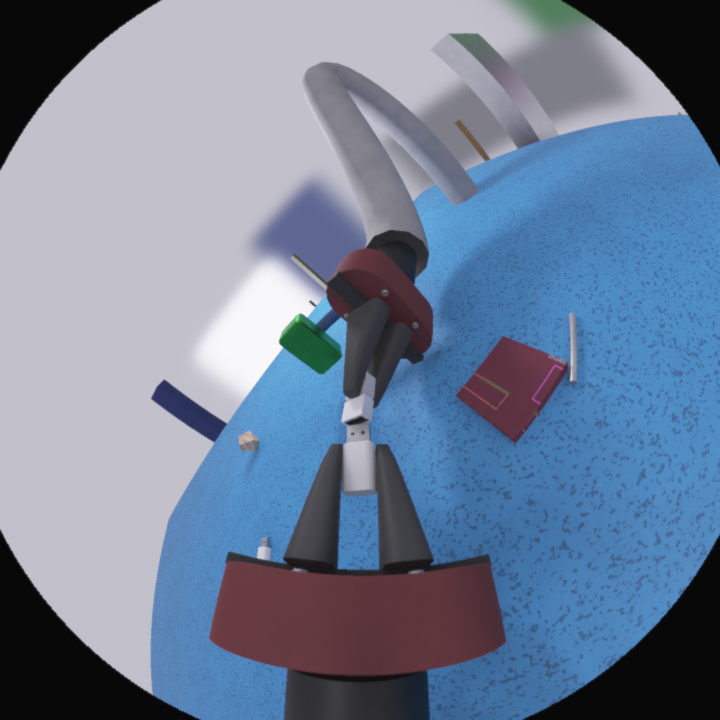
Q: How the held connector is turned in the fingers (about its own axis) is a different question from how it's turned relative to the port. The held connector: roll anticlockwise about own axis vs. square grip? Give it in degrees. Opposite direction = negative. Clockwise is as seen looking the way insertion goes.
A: 14
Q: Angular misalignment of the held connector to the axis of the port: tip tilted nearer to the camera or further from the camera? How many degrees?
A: 2° further
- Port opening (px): (356, 421)
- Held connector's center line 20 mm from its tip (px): (359, 460)
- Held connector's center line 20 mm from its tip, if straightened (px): (354, 460)
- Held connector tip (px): (358, 426)
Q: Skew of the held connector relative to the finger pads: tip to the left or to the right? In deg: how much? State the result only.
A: 1° left
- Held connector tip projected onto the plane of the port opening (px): (359, 423)
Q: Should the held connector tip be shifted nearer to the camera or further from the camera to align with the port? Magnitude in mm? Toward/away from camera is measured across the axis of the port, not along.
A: 1.4 mm nearer
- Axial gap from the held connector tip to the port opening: 1.7 mm
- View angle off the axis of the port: 60°
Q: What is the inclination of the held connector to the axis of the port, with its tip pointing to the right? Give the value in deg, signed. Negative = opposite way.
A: -7
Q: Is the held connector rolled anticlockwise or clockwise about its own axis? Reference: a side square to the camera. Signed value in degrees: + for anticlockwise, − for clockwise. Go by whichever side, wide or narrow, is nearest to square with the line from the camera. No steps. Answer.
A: 14
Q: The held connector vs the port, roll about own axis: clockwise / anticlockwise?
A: Clockwise
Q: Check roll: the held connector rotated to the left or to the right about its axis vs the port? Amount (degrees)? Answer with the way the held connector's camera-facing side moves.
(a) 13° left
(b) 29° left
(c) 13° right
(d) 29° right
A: d
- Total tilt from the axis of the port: 7°
